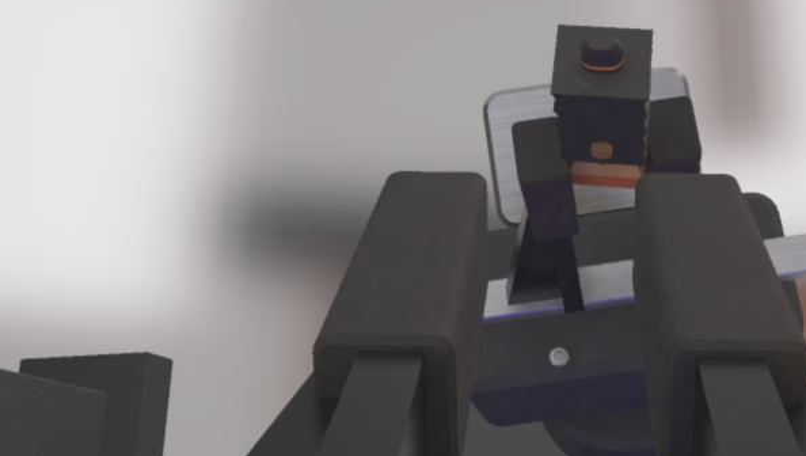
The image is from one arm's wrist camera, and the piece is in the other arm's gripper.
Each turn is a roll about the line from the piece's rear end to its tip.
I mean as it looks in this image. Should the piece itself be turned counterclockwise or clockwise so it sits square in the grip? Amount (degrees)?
Counterclockwise, 13°
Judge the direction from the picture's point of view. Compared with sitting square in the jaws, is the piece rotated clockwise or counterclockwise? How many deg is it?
Clockwise, 13°
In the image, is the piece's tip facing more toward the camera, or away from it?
Toward
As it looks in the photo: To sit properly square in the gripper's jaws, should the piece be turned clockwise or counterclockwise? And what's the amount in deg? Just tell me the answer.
Counterclockwise, 13°
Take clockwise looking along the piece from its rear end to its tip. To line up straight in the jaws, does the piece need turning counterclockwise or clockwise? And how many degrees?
Clockwise, 13°
